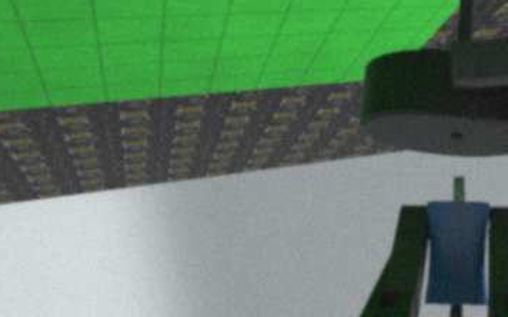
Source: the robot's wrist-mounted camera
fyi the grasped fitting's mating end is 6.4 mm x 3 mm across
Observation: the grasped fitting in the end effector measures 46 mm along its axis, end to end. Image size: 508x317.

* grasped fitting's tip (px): [459, 178]
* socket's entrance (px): [456, 135]
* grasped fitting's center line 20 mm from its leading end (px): [457, 254]
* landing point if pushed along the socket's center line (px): [463, 134]
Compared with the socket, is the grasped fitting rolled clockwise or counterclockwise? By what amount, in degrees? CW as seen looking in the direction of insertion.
Hard to tell from this view: somewhere between 5° clockwise and 23° counterclockwise. I'd look again from closer, or from another side.
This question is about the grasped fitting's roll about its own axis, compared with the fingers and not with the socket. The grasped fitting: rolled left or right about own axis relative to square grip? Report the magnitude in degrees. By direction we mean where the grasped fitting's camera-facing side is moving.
Can't tell exactly from this view: probably between 23° left and 5° right. I'd look again from closer, or from another side.
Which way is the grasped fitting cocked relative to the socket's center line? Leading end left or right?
left
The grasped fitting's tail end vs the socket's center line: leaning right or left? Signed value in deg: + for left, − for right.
-4
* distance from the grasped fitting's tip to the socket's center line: 2.2 mm
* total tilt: 4°
